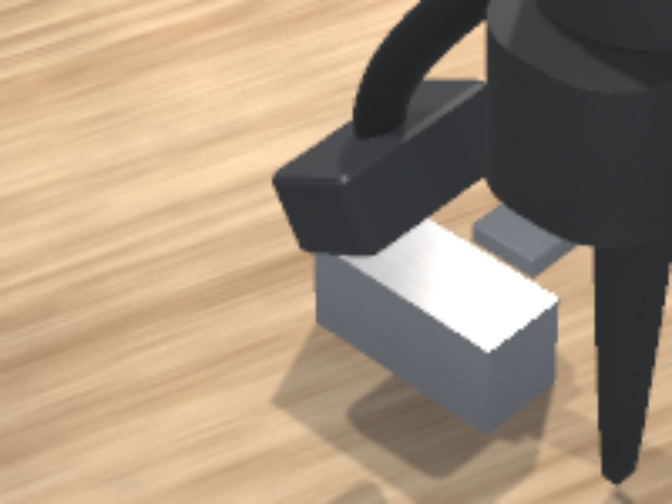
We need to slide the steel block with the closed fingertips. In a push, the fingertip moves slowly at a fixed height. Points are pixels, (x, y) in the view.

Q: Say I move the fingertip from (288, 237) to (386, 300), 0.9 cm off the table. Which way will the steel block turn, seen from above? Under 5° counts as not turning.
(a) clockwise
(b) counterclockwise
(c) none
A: c
